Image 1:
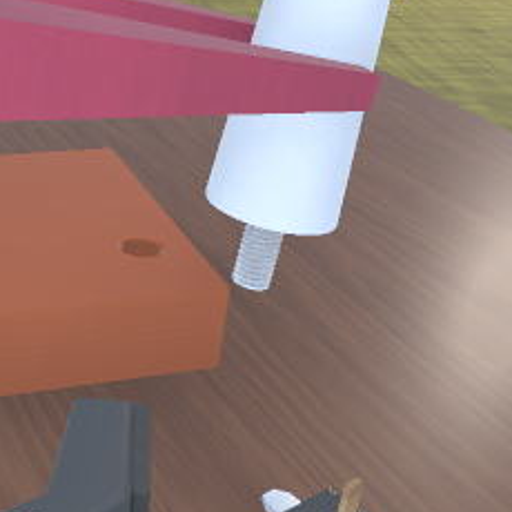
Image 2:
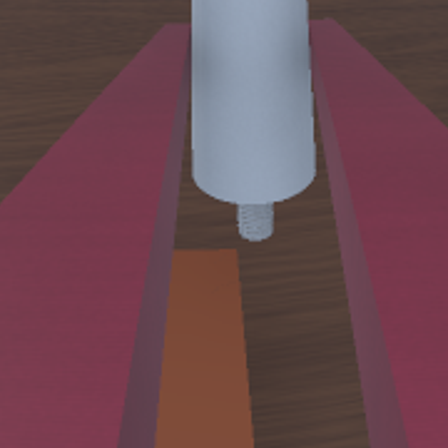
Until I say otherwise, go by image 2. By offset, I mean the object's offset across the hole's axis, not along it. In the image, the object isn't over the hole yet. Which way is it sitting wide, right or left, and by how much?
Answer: Right, 25.4 mm
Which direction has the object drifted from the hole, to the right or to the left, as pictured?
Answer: It has drifted to the right.
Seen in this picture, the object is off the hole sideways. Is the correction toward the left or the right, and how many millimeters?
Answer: Toward the left, 25.4 mm
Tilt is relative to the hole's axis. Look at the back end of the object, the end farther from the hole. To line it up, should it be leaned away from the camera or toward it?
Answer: Toward it
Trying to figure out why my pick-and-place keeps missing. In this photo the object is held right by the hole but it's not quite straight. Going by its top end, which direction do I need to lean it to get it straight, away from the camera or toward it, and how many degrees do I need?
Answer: Toward the camera, 8°
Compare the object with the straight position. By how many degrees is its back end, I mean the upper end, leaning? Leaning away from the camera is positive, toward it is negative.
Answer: +8°
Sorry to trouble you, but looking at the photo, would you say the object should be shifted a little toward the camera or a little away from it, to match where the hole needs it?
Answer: toward
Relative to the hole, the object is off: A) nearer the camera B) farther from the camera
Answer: B
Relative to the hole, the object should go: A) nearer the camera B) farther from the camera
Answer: A
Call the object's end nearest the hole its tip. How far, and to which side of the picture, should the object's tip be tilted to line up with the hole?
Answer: 2° to the left
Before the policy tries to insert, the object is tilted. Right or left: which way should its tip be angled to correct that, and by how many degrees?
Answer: Left, 2 degrees
